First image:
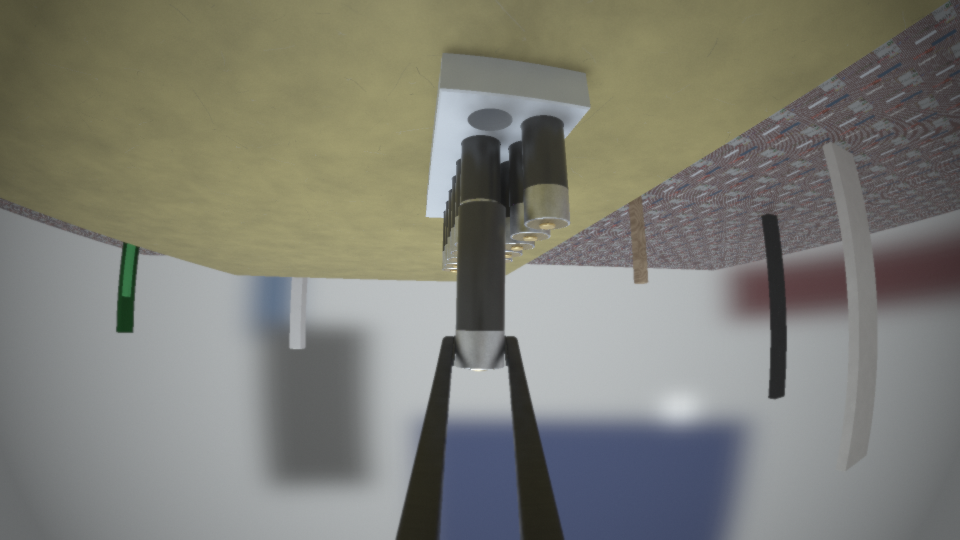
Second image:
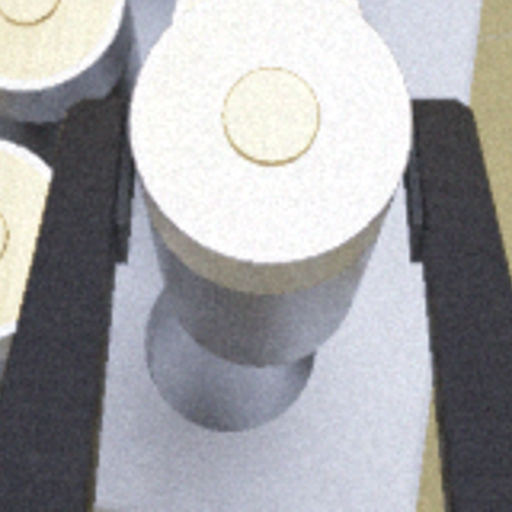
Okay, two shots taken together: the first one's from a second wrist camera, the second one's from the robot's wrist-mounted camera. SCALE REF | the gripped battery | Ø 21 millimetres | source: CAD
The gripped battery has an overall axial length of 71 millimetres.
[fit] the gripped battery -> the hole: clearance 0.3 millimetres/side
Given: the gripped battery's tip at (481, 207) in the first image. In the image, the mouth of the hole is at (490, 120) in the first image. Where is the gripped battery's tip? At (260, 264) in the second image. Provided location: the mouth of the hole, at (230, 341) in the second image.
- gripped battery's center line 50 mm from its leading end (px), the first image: (480, 320)
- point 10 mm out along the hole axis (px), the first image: (490, 138)
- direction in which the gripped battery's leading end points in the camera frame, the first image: [0.01, -0.99, 0.14]
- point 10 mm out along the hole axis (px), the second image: (229, 331)
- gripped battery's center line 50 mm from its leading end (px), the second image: (267, 171)
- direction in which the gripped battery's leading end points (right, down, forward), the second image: [-0.01, 0.40, 0.92]
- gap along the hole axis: 43.8 mm
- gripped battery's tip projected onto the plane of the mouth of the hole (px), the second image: (260, 318)
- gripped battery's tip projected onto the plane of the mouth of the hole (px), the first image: (482, 123)

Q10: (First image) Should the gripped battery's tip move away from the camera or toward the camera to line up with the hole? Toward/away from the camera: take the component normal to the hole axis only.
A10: toward

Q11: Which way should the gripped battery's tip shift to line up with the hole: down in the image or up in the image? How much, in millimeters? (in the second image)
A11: down, 2.8 mm

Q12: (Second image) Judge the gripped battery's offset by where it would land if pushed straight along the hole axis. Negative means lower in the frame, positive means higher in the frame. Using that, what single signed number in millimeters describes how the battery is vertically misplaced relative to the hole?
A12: +2.8 mm

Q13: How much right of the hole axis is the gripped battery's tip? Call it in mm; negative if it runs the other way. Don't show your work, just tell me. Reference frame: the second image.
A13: 3.7

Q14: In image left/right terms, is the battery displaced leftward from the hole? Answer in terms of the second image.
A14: No
